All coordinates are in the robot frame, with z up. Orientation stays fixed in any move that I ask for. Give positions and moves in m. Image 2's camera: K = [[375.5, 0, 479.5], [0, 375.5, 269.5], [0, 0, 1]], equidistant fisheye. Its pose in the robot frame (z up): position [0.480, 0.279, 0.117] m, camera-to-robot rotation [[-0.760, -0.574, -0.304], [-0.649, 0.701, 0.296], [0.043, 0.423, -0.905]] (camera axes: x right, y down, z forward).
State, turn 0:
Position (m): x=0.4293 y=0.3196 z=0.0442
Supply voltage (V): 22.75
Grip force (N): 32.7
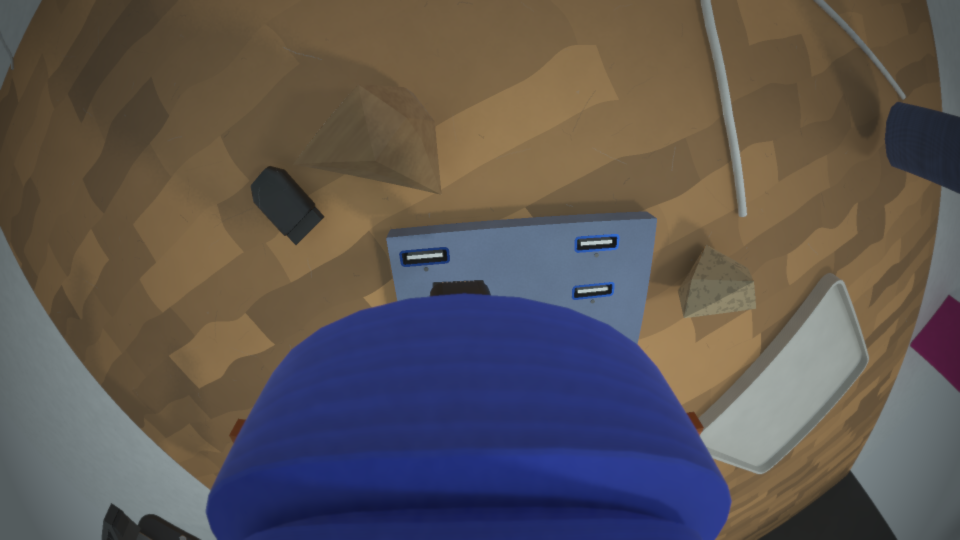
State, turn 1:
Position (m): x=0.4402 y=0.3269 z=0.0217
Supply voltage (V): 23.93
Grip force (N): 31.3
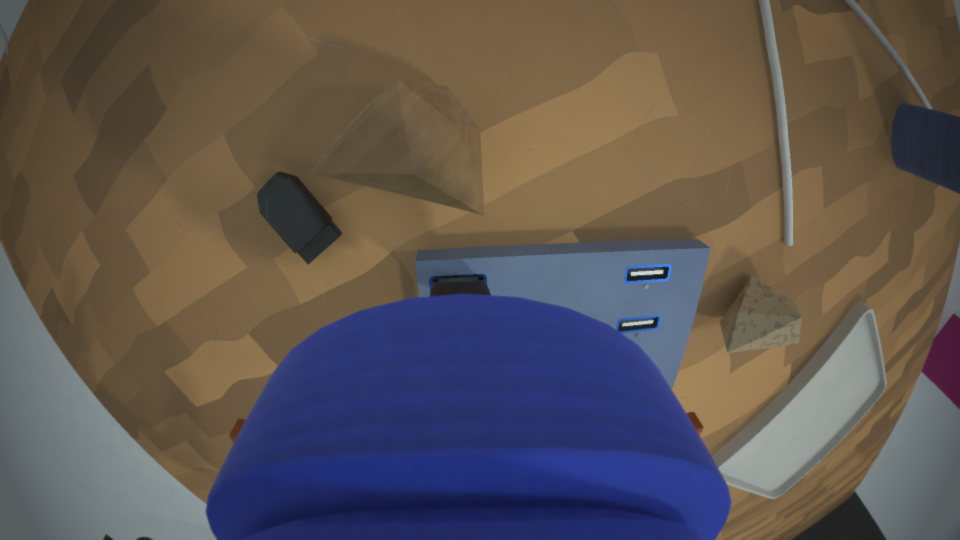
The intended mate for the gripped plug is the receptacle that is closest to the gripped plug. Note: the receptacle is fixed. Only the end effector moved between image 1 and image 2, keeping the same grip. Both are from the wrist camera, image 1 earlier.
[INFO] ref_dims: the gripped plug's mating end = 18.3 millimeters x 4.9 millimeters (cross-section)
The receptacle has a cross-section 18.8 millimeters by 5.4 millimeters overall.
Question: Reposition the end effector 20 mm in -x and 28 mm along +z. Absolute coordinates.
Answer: x=0.4202 y=0.3269 z=0.0497
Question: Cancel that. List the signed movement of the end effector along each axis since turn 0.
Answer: x=0.0109 y=0.0073 z=-0.0225
